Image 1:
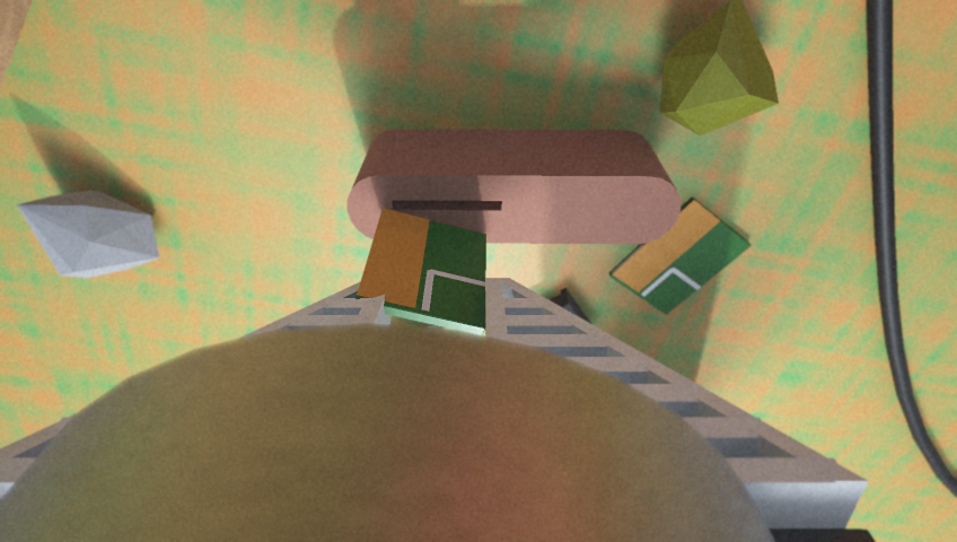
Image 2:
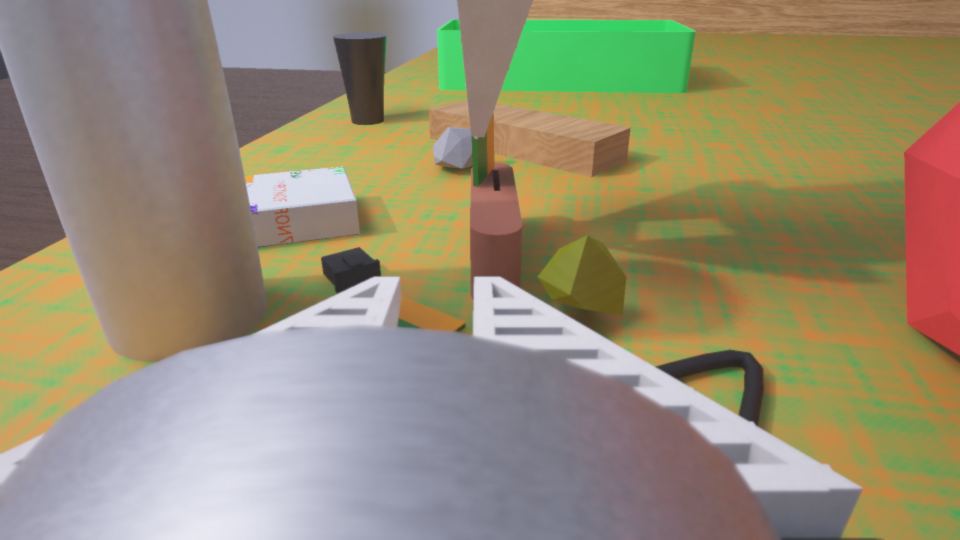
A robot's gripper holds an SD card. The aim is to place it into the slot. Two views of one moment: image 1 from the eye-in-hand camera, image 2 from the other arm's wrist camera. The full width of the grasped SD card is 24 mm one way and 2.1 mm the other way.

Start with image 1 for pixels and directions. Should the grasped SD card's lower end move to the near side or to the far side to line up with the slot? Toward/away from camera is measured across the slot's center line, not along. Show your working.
Image 1: leading end at (434, 224), slot at (447, 205)
Image 2: leading end at (484, 176), slot at (496, 180)
Let g be the gap along the axis, d the offset away from image 1's camera, and s the offset to the right in image 1
s ≈ -2.3 mm
In image 1 it looks 4.6 mm out along the axis: 0.48 g + 0.88 d + 0.02 s = 4.6
In image 2 it looks 1.4 mm out along the axis: 0.94 g + 0.04 d - 0.33 s = 1.4
Solving: g = 0.5 mm, d = 5.0 mm
Final answer: Near side
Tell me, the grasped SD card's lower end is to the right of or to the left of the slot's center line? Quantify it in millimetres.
Left, 2.3 mm
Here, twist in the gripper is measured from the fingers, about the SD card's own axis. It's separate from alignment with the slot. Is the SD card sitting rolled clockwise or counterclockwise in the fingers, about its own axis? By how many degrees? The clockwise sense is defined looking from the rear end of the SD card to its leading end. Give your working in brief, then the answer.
Across its leading end, its midline runs from (381, 211) to (485, 237)
Square in the fingers, that would run from (381, 224) to (487, 224)
So it's rolled about 16° clockwise
Final answer: Clockwise, 16°
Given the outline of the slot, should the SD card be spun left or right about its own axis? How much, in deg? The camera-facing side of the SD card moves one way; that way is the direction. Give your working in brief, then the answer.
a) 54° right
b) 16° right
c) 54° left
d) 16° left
Across its leading end, its midline runs from (381, 211) to (485, 237)
Matched to the slot, that would run from (381, 224) to (487, 224)
So it's rolled about 16° right
Final answer: d
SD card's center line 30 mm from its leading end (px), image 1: (421, 310)
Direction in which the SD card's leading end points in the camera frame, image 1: [0.01, -0.59, 0.80]
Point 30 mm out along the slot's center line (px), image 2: (496, 102)
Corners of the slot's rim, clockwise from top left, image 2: (492, 170), (498, 170), (500, 190), (493, 190)
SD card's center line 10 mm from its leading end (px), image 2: (483, 151)
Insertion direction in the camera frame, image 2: [0.00, 0.88, 0.47]
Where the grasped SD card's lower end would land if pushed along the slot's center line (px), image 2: (484, 177)
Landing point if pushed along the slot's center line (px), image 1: (434, 223)
